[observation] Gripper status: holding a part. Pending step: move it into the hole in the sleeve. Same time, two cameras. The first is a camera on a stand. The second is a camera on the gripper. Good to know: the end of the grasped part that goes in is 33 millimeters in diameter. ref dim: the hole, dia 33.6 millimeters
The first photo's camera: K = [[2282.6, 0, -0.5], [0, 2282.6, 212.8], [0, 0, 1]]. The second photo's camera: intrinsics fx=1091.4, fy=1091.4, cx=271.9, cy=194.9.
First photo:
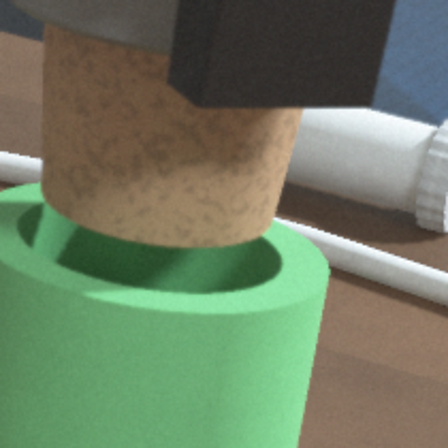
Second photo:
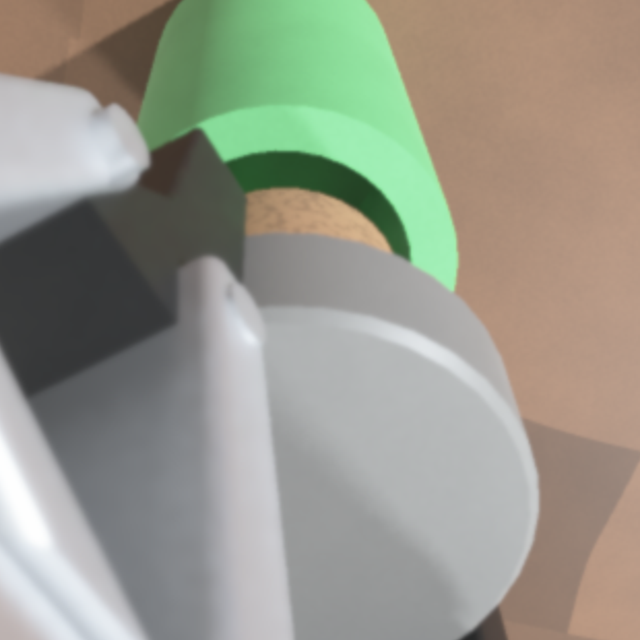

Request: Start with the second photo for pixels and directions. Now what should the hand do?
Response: It's lined up and straight, so guide it straight in.
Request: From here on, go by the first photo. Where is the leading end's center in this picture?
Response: [156, 202]
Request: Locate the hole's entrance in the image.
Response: [149, 242]
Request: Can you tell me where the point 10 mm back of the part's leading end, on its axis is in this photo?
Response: [167, 126]
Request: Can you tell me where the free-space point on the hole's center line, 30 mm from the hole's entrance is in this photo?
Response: [186, 11]
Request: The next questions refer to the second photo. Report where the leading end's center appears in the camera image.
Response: [282, 293]
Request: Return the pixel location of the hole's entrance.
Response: [280, 270]
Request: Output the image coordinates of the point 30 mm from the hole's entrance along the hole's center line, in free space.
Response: [286, 412]
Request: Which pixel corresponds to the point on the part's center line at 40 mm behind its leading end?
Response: [286, 526]
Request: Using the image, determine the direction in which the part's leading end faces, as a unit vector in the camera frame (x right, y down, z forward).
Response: [0.00, -0.45, 0.89]
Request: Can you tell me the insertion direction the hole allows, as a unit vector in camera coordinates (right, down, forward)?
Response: [-0.01, -0.42, 0.91]
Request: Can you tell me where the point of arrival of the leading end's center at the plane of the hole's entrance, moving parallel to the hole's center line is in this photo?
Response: [281, 272]
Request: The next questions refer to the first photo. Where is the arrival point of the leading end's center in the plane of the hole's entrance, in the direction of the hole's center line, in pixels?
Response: [150, 242]
